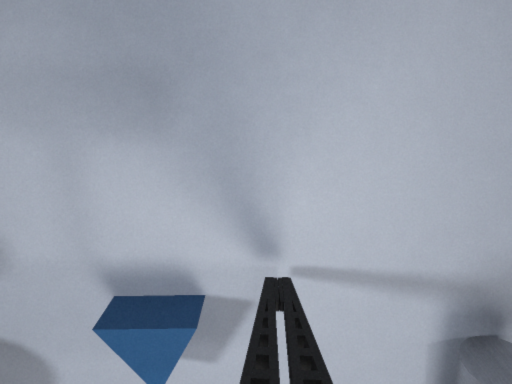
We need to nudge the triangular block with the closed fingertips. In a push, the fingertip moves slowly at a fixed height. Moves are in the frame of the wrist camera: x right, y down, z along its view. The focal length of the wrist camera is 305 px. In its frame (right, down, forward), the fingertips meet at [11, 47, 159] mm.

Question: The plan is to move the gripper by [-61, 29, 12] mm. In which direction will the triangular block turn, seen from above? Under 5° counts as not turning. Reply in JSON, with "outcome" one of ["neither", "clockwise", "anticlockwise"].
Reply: {"outcome": "anticlockwise"}

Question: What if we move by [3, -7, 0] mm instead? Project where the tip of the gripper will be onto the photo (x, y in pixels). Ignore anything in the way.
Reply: [283, 269]

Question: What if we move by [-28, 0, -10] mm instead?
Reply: [222, 288]

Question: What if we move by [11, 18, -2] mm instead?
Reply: [298, 318]

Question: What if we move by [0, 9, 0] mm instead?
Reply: [277, 299]
